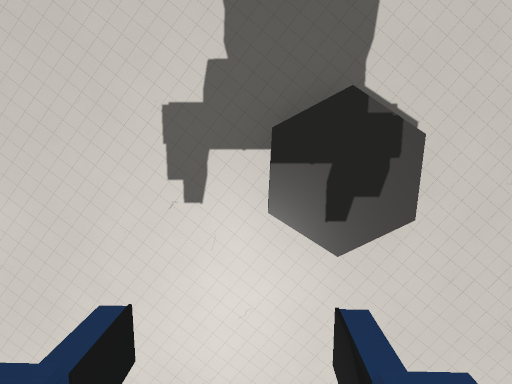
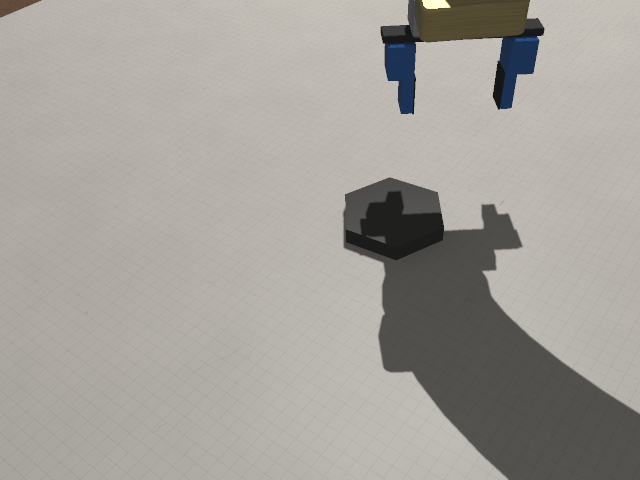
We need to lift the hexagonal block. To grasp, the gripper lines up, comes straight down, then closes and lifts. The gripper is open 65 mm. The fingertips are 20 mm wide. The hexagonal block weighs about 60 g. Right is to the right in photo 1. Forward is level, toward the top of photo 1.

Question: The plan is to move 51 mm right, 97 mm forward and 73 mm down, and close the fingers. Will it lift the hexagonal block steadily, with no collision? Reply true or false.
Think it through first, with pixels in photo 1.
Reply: Open fingertips: (281, 74) and (411, 73)
Their height above the table: 5 mm
Way in: clear.
The fingers overlap it by 8 mm from their tips.
They only catch its edge, so the first finger pushes it aside.
Answer: false

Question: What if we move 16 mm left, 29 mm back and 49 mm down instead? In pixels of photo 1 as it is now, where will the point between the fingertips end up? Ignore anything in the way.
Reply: (211, 328)

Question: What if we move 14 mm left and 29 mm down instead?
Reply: (206, 292)
